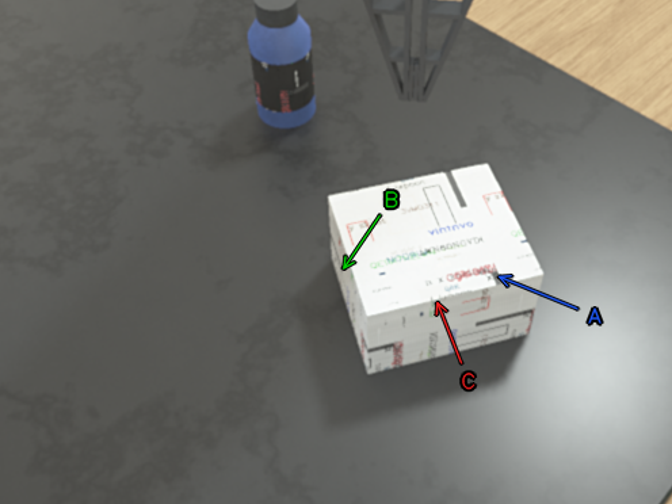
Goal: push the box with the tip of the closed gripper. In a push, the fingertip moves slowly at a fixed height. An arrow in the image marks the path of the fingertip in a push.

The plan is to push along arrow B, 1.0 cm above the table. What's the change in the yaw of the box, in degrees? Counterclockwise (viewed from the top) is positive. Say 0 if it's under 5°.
25
